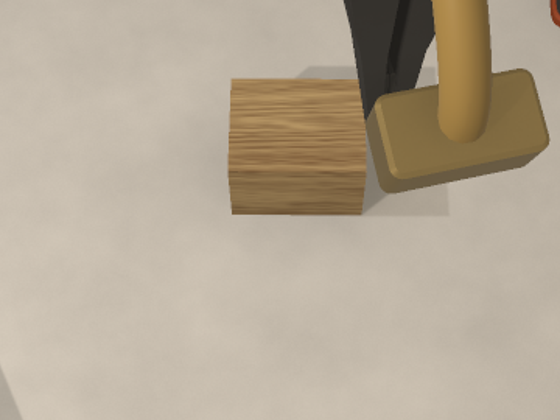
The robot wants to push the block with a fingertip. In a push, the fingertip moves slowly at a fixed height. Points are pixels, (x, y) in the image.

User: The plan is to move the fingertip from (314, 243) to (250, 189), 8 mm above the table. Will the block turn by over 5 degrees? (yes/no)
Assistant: yes
